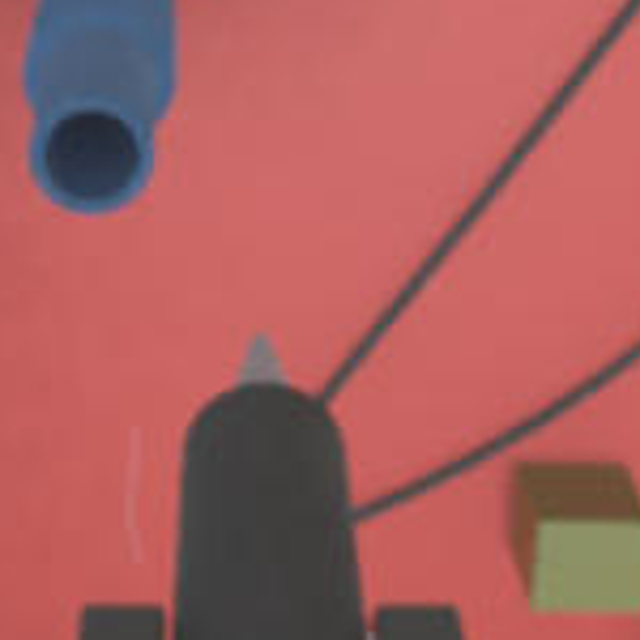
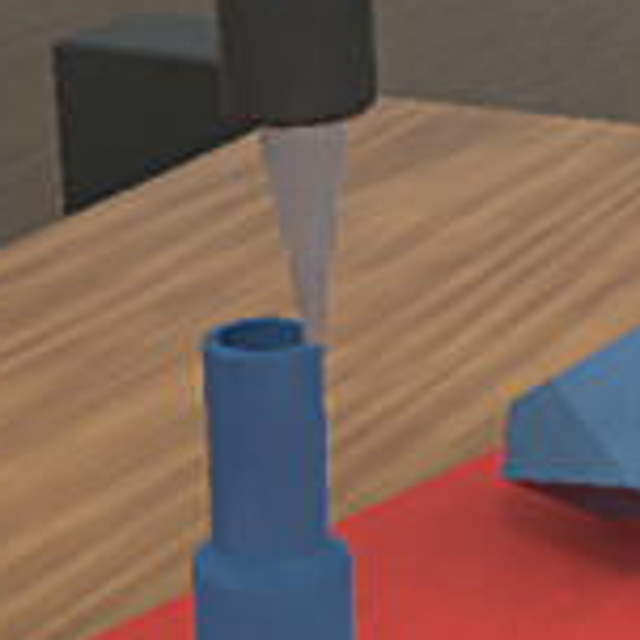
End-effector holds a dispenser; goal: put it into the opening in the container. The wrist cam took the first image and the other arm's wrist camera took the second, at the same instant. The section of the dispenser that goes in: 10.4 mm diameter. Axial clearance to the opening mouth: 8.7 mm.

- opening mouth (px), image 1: (91, 156)
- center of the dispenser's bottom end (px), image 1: (260, 340)
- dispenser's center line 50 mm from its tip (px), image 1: (267, 583)
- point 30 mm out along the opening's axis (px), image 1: (81, 257)
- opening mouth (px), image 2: (262, 335)
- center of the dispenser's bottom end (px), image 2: (314, 342)
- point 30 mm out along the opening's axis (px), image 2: (252, 98)
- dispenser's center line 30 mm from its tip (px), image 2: (298, 78)
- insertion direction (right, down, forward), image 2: [0.05, 0.90, 0.43]
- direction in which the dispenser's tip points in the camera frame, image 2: [0.08, 0.91, 0.40]
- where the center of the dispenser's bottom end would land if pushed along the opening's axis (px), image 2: (316, 413)
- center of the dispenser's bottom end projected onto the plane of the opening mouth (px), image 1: (256, 308)
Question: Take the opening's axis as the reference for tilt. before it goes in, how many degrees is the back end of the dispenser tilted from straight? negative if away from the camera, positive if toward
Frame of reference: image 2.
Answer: -2°
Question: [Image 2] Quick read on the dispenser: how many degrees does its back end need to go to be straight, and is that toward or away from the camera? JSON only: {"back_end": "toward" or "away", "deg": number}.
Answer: {"back_end": "toward", "deg": 2}
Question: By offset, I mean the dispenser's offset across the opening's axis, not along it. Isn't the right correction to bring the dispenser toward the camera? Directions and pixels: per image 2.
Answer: No
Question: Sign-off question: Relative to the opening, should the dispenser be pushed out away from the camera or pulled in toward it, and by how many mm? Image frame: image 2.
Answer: Out away from the camera, 27.3 mm
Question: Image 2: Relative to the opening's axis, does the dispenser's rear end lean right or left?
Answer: left
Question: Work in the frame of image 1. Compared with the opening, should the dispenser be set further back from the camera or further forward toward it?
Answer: Further forward
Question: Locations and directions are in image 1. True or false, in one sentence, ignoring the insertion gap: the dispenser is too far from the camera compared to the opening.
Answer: True, it is too far from the camera.
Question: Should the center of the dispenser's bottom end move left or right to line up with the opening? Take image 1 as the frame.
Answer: left
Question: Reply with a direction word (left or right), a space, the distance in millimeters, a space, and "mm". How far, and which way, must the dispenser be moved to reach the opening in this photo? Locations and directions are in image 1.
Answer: left 19.5 mm
